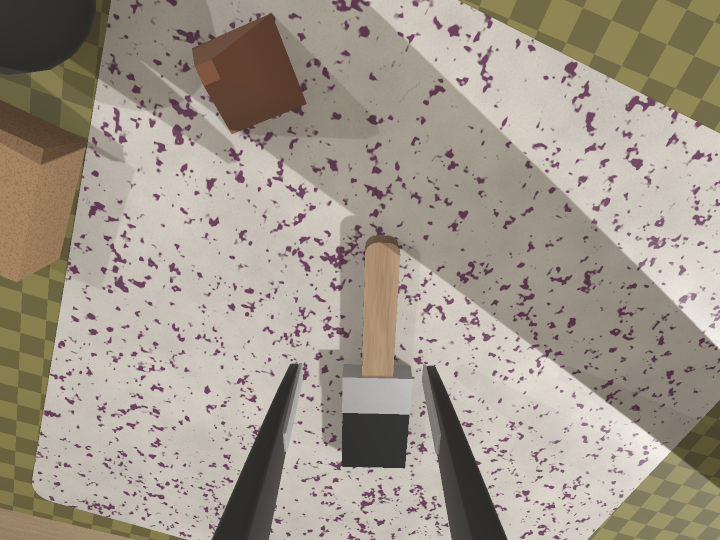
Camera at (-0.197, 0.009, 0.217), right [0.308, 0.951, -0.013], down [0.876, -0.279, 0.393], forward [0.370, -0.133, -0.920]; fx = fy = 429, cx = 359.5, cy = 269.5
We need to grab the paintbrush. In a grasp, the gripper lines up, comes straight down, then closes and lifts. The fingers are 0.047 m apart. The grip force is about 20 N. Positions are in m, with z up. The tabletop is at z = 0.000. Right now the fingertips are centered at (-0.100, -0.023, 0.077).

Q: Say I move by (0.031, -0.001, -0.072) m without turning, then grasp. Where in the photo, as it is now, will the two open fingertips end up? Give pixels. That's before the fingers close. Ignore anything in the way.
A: (337, 336) and (419, 338)

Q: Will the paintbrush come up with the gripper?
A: Yes.
